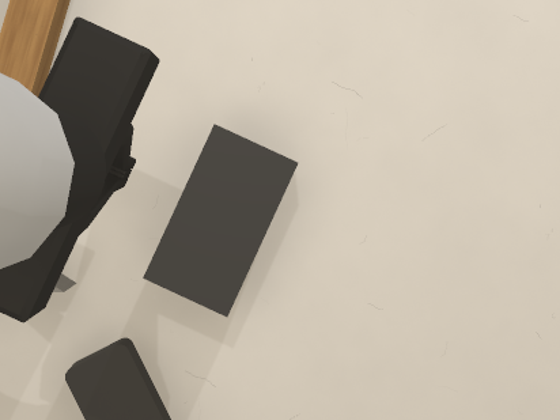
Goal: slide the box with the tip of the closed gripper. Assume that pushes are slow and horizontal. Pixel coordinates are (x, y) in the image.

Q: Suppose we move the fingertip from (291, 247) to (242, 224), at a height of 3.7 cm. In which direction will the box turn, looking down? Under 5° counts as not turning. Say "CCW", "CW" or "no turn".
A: no turn
